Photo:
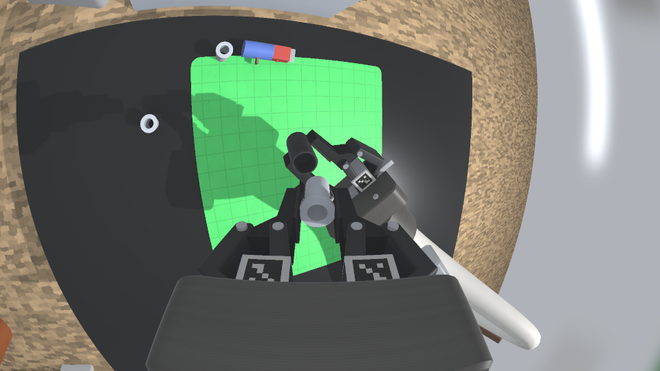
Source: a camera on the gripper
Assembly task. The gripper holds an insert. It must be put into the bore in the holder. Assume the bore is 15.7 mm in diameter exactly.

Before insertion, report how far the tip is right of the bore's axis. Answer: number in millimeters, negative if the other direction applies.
2.3
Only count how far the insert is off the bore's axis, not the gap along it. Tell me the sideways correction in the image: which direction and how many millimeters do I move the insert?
Left, 2.3 mm
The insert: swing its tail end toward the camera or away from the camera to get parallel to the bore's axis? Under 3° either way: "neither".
away
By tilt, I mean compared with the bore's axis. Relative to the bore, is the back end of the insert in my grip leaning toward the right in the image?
No
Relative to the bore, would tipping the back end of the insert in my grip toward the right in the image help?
Yes
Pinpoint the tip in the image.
(317, 186)
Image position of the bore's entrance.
(304, 163)
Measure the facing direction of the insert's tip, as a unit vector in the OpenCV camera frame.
[-0.04, -0.51, 0.86]
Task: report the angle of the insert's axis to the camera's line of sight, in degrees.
31°
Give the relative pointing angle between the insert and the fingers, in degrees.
0°
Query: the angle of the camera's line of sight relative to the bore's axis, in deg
30°
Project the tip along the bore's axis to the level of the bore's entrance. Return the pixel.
(308, 162)
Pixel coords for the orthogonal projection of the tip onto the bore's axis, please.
(313, 187)
